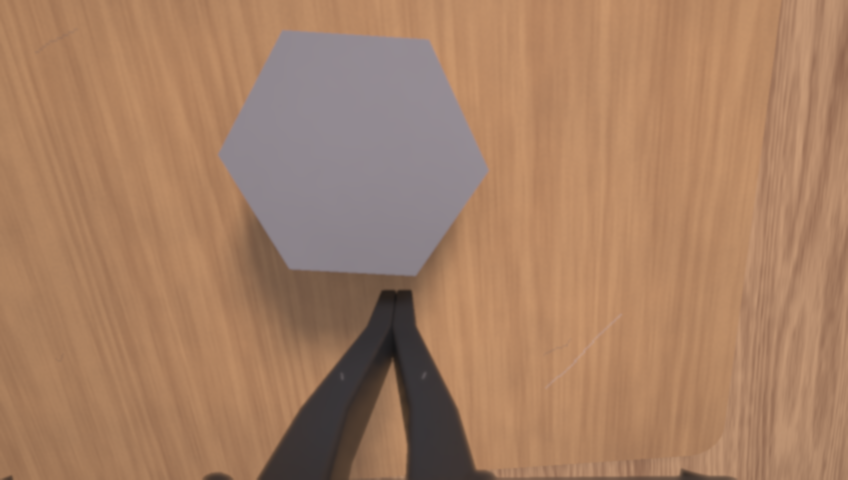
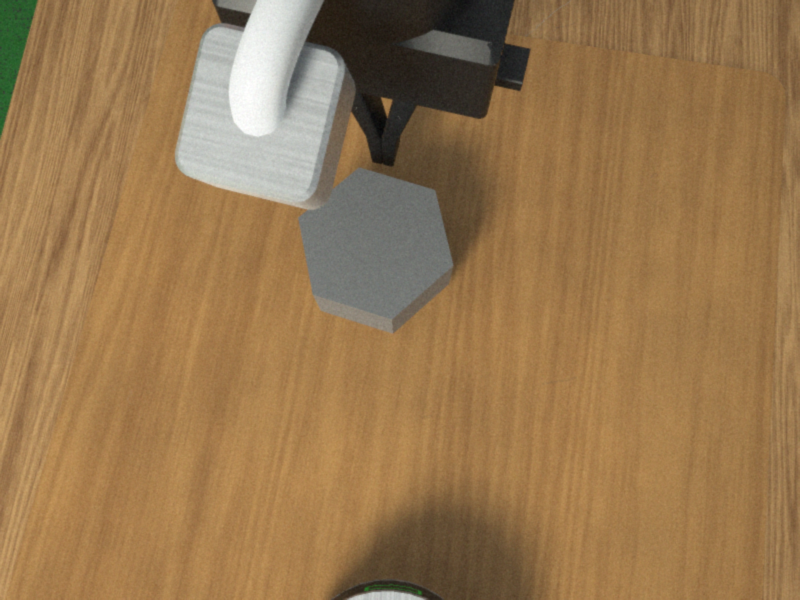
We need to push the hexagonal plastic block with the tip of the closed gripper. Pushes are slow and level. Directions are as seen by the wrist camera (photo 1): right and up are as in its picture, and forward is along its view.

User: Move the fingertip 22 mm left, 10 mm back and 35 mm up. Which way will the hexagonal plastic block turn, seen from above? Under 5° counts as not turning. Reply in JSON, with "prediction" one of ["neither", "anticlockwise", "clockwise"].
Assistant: {"prediction": "clockwise"}

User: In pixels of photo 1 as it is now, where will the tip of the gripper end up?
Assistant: (329, 208)

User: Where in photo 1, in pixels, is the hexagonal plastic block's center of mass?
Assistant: (362, 156)

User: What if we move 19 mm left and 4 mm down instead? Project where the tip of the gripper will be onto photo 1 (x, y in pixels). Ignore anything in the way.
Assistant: (343, 318)

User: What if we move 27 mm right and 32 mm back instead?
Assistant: (483, 323)

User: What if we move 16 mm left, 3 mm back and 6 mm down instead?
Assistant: (351, 323)
